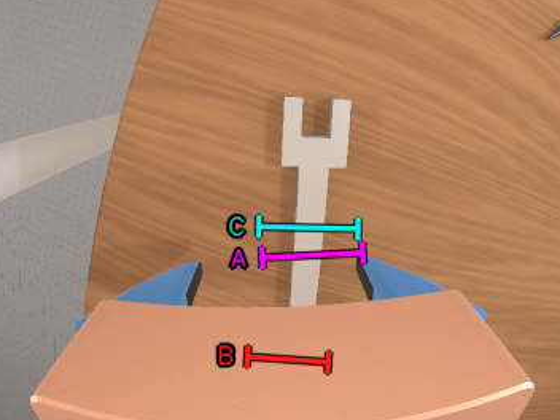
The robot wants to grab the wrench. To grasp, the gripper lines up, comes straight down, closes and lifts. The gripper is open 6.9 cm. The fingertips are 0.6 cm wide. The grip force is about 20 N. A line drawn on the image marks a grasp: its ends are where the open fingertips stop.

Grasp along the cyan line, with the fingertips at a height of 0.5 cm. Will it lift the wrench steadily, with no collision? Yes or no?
Yes
